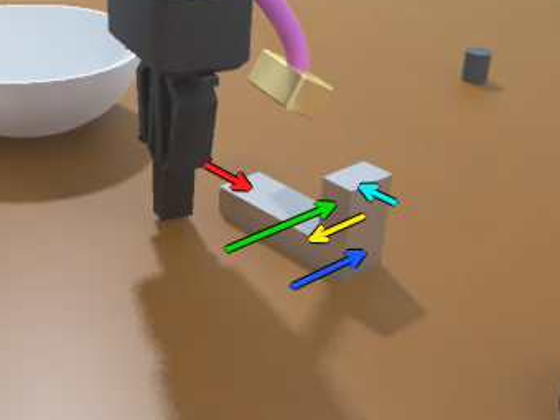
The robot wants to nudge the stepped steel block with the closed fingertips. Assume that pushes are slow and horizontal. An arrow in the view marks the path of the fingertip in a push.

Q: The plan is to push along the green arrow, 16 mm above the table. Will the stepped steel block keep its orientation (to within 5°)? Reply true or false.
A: false
